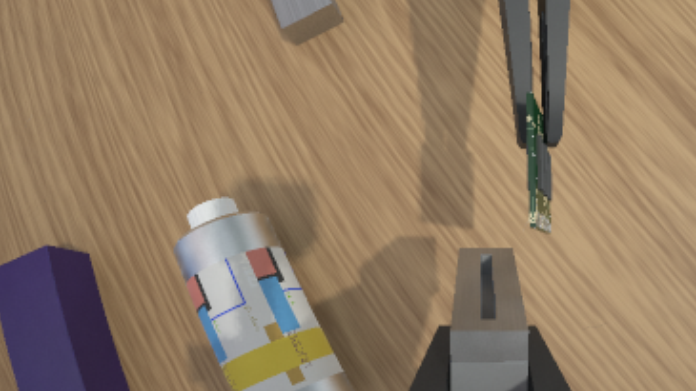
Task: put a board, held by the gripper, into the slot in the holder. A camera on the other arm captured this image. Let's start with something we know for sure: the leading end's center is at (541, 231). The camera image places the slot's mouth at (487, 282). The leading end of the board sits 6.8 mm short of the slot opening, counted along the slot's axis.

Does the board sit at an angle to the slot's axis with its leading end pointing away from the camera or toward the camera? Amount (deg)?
toward, 17°

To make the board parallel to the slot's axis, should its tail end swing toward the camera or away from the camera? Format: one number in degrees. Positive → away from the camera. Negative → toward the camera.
-17

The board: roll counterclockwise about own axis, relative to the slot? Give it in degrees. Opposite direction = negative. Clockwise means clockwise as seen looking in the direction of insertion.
-11

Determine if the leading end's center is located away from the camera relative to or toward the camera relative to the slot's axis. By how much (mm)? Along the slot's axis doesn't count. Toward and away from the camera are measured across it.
away, 23.7 mm

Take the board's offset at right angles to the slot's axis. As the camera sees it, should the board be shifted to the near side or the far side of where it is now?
the near side

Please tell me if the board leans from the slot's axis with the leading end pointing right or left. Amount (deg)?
right, 1°

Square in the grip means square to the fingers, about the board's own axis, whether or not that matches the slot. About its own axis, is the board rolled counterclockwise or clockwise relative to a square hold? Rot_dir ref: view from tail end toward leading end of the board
clockwise
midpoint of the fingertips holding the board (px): (539, 145)
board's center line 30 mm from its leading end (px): (538, 125)
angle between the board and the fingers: 0°
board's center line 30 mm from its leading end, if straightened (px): (542, 123)
